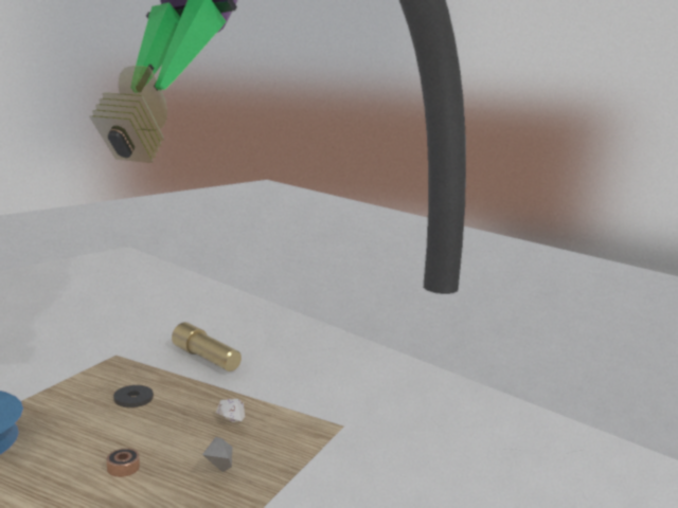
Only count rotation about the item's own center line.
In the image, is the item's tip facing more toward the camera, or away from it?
Toward

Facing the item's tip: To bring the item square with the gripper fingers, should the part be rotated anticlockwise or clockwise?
Anticlockwise
